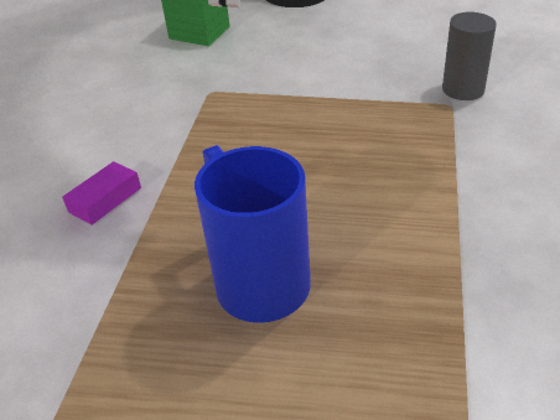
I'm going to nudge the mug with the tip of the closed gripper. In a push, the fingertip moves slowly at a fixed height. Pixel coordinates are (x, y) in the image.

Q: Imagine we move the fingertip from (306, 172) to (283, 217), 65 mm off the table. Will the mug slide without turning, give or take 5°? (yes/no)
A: no
